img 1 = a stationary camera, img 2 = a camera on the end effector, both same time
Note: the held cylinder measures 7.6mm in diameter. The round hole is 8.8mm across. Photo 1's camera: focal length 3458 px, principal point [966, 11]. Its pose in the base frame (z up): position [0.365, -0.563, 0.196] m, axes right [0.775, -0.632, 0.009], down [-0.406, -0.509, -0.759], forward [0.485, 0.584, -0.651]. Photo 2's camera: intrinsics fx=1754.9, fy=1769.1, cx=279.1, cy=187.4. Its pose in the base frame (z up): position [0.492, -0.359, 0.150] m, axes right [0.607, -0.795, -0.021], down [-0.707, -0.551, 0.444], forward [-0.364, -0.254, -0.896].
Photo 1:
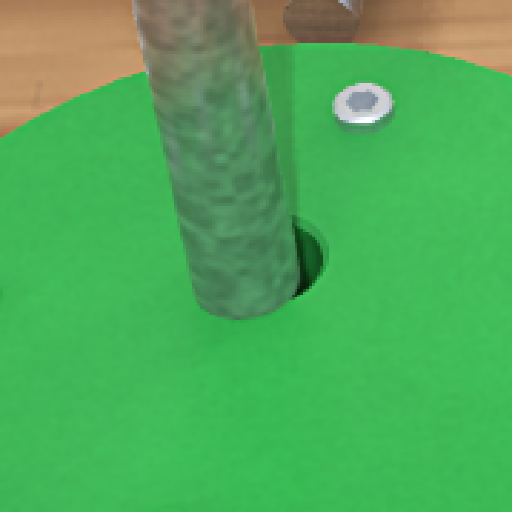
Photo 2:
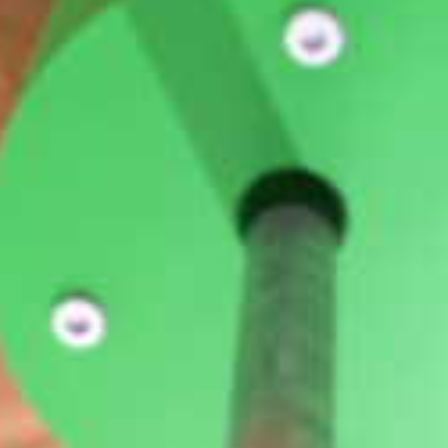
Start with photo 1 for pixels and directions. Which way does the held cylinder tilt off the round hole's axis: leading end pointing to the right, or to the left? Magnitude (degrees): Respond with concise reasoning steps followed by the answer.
Leading end at [246, 281]
20 mm back along its center line: [204, 68]
If it were straight, that would be at [208, 68]
The difference has a component of 3.9 px to the left
At about 15.38 px/mm, that's 3.9 / 15.38 = 0.3 mm
Its back end leans asin(0.3 / 20) = 1° that way, so its leading end points to the right
So: Right, 1°

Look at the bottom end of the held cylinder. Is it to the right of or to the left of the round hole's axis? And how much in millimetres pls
Left, 1.1 mm

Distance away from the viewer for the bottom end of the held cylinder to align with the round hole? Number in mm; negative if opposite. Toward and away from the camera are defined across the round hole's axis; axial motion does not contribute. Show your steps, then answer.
Photo 1: leading end at [246, 281], round hole at [259, 259]
Photo 2: leading end at [291, 246], round hole at [291, 219]
Let g be the gap along the axis, d the offset away from photo 1's camera, and s the offset to the right in photo 1
s ≈ -1.1 mm
In photo 1 it looks -1.3 mm out along the axis: 0.72 g + 0.69 d = -1.3
In photo 2 it looks 2.2 mm out along the axis: 0.46 g - 0.76 d - 0.45 s = 2.2
Solving: g = 0.2 mm, d = -2.1 mm
So: +2.1

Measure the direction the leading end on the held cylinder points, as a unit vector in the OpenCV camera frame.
[0.00, 0.76, 0.65]

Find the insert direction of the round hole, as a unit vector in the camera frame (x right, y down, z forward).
[-0.01, 0.76, 0.65]

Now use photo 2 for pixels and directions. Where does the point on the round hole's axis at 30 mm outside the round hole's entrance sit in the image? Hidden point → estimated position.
[284, 427]

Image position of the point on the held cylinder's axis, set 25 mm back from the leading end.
[281, 417]

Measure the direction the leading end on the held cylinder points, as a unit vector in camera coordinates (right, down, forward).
[0.03, -0.44, 0.89]

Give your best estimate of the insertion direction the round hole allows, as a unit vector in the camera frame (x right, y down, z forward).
[0.02, -0.44, 0.90]

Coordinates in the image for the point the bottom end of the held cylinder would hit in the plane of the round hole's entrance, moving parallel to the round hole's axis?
[291, 245]

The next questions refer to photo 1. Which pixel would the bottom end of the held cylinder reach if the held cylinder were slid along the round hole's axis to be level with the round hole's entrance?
[247, 283]

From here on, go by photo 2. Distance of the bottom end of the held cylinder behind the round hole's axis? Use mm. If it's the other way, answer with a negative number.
+2.4
